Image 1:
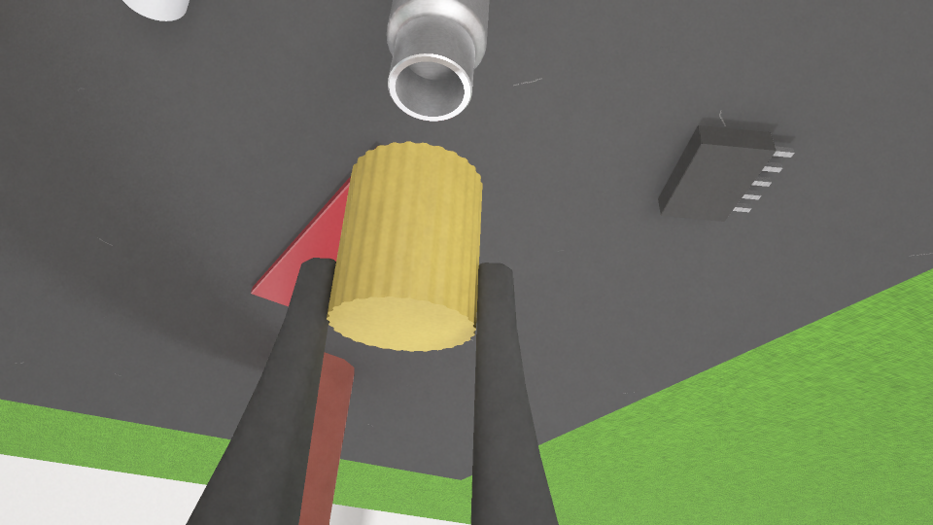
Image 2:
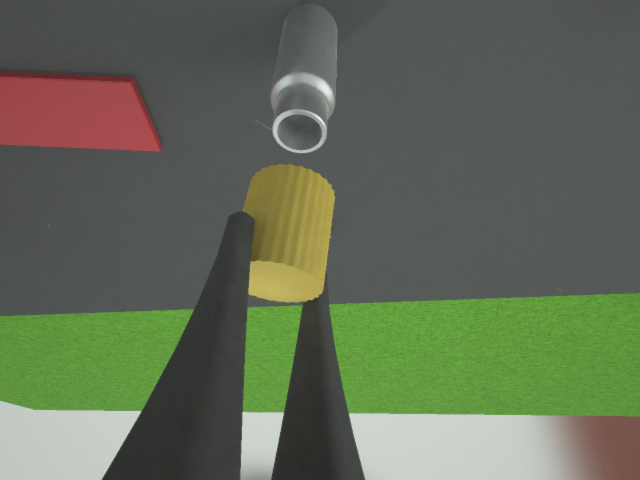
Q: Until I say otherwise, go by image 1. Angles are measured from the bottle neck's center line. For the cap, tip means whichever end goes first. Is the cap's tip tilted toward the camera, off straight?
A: Yes.
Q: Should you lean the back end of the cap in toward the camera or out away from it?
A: toward
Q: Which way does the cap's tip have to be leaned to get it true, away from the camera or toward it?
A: Away
